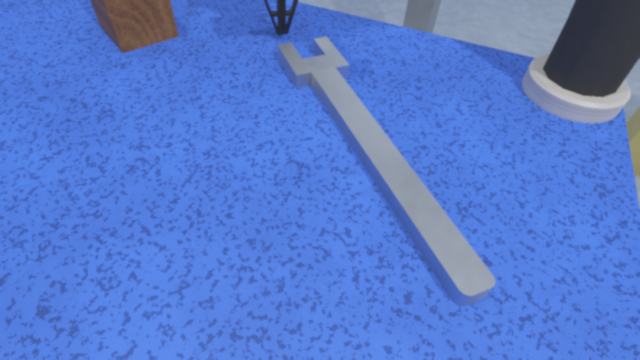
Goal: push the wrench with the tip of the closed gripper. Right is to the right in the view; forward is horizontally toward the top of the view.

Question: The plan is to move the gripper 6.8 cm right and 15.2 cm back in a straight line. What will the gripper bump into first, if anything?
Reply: The wrench
